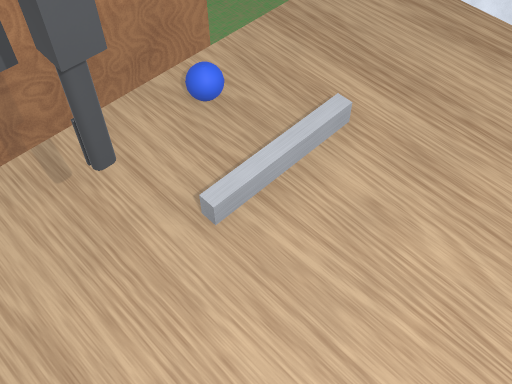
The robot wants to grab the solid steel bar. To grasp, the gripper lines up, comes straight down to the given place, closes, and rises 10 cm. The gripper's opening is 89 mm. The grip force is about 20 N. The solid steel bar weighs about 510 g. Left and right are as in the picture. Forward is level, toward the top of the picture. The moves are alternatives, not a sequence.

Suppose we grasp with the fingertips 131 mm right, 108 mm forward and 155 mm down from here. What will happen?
It's held firmly, and lifts cleanly.

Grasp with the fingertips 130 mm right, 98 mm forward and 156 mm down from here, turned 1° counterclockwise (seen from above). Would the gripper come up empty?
No.

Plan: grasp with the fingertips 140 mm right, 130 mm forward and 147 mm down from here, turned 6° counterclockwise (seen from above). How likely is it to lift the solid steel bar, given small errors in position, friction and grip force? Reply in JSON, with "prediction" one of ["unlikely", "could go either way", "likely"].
{"prediction": "likely"}

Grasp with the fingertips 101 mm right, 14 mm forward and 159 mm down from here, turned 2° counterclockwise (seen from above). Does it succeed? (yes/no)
no

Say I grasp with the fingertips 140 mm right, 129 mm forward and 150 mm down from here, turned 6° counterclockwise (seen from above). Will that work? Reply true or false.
true

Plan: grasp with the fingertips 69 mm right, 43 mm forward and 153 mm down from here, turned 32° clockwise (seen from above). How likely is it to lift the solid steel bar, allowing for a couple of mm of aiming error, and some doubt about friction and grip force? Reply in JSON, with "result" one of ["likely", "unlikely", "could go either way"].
{"result": "unlikely"}

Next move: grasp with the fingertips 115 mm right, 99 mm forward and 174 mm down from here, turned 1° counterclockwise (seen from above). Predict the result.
A finger hits the table on the way in.

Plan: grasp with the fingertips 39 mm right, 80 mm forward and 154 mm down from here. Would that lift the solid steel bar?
No.
